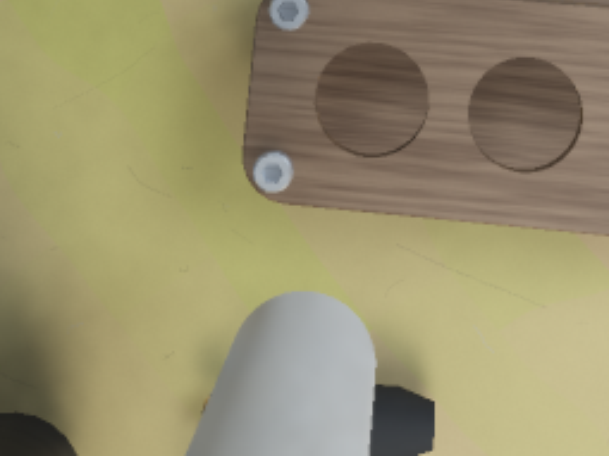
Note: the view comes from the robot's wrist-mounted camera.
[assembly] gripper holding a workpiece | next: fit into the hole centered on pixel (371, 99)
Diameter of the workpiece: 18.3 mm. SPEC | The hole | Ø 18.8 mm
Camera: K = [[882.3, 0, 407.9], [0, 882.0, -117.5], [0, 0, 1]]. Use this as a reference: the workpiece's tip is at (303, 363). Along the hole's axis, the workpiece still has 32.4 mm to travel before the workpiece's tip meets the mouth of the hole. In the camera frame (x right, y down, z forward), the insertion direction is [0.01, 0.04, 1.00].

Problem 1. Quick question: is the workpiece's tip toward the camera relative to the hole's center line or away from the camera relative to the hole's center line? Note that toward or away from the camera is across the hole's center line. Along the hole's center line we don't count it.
away
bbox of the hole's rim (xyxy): [314, 42, 429, 157]
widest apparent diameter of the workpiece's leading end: 148 px
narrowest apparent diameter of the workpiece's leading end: 144 px
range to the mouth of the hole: 14.8 cm
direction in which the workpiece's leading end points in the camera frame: [0.01, 0.04, 1.00]
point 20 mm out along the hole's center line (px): (365, 129)
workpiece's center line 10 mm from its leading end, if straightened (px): (292, 407)
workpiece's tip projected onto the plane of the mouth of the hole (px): (327, 262)
